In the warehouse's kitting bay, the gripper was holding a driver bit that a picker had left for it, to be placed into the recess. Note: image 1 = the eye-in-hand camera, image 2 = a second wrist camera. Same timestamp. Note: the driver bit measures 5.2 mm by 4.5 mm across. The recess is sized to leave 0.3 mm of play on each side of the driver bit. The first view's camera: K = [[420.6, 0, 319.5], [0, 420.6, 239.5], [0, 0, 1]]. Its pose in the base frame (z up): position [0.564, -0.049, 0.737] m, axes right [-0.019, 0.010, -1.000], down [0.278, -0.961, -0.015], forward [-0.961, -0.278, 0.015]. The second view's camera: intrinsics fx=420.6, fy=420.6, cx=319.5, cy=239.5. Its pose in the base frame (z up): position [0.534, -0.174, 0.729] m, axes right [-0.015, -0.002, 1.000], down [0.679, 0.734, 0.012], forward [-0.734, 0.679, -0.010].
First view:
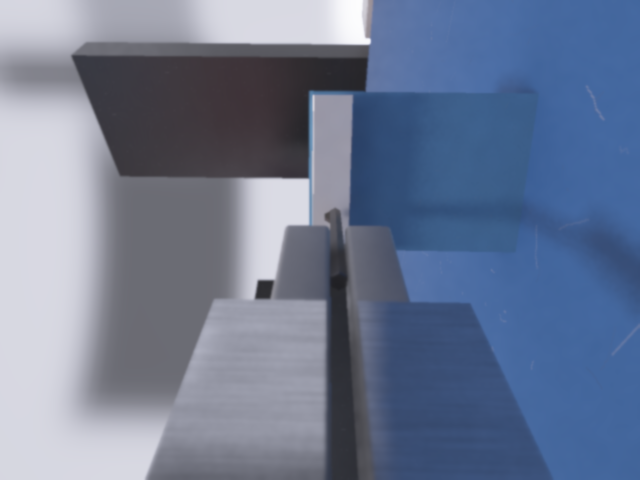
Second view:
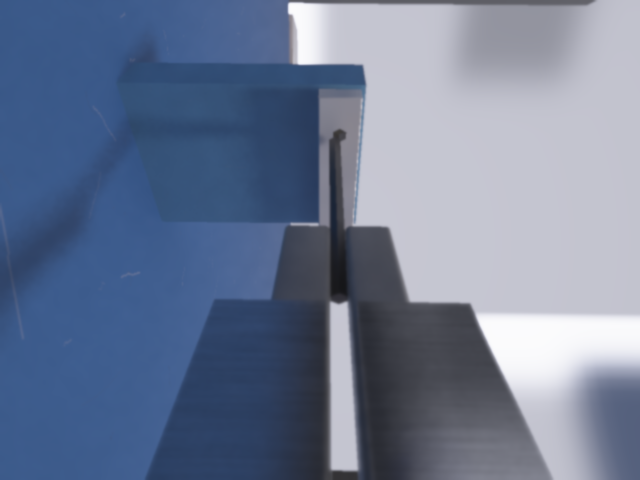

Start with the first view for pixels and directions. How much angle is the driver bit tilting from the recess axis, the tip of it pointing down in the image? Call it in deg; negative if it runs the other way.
0
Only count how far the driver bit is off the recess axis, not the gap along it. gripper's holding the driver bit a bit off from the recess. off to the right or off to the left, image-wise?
to the right
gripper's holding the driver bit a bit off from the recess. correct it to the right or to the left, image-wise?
to the left
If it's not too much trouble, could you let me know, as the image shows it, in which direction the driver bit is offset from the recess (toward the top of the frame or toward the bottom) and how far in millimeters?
Toward the top of the frame, 2.1 mm
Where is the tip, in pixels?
[335, 213]
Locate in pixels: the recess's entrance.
[330, 217]
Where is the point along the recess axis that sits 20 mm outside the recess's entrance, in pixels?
[330, 228]
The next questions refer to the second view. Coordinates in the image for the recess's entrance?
[339, 135]
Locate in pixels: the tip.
[334, 142]
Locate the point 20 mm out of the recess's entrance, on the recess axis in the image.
[340, 162]
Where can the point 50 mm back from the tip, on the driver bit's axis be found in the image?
[336, 223]
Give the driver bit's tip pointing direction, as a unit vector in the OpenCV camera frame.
[0.01, -0.68, 0.73]
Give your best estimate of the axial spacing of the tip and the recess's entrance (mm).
1.4 mm
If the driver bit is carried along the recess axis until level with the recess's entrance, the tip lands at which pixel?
[334, 140]
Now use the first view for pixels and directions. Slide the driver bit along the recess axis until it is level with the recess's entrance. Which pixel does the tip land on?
[335, 212]
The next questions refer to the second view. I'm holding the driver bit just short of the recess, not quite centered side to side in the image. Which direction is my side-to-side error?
Leftward.
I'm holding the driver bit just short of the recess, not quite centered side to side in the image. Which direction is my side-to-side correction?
Rightward.
